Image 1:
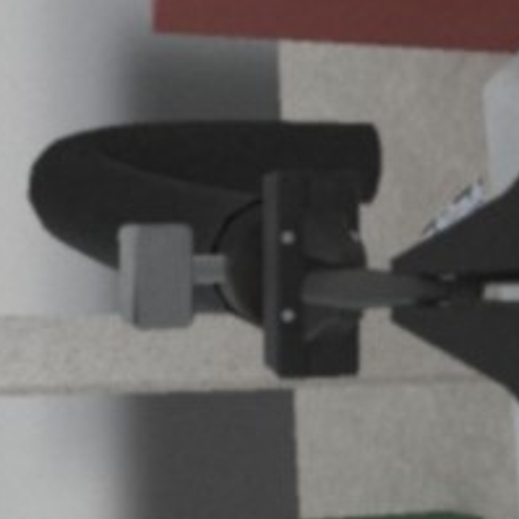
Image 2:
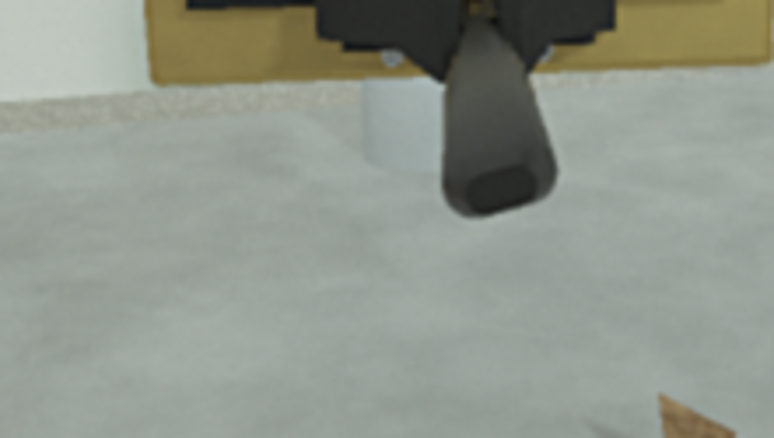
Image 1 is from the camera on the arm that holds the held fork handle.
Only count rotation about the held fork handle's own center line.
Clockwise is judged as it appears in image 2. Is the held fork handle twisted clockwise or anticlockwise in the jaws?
Anticlockwise

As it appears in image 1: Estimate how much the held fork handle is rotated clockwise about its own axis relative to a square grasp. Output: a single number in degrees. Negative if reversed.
14

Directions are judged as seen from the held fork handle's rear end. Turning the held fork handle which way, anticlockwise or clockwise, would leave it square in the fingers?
Anticlockwise

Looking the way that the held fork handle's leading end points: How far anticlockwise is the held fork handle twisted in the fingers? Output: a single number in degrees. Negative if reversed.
-14
